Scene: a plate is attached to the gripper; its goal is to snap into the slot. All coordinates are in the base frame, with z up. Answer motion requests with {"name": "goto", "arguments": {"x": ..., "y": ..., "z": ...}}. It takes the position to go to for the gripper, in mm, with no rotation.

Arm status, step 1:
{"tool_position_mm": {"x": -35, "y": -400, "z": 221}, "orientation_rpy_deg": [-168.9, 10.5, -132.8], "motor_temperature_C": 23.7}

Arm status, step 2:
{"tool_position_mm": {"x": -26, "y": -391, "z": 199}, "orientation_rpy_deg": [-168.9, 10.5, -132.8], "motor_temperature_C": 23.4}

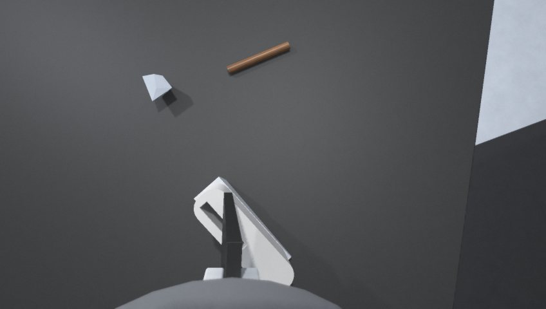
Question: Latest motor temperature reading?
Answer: 23.4 C

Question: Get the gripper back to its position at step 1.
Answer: {"name": "goto", "arguments": {"x": -35, "y": -400, "z": 221}}

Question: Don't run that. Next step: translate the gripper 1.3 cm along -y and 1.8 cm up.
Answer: {"name": "goto", "arguments": {"x": -26, "y": -404, "z": 217}}
